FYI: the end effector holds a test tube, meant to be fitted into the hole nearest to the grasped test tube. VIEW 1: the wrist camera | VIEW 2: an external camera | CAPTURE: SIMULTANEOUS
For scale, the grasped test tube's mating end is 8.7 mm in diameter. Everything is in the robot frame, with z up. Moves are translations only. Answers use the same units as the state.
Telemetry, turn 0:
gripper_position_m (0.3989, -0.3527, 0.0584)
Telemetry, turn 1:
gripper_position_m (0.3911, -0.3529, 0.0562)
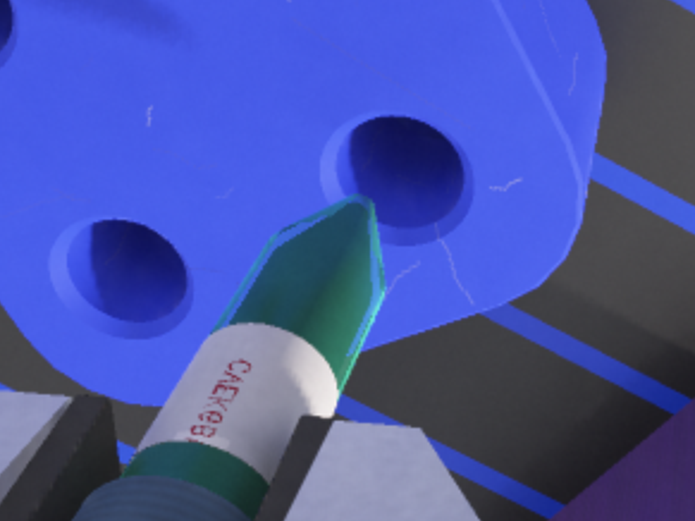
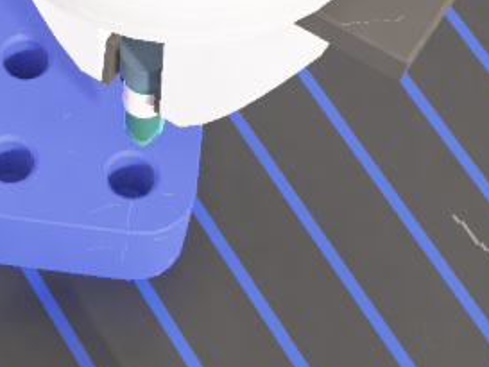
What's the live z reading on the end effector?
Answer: 0.0562 m

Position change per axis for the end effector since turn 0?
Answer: (-0.0078, -0.0002, -0.0022)

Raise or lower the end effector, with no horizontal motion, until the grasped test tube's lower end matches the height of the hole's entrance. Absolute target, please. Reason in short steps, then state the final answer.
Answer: Now at (0.3911, -0.3529, 0.0562)
Move by (0.0000, 0.0000, -0.0090)
x: 0.3911 + 0.0000 = 0.3911
y: -0.3529 + 0.0000 = -0.3529
z: 0.0562 - 0.0090 = 0.0472
Answer: (0.3911, -0.3529, 0.0472)

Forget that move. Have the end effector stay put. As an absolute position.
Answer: (0.3911, -0.3529, 0.0562)
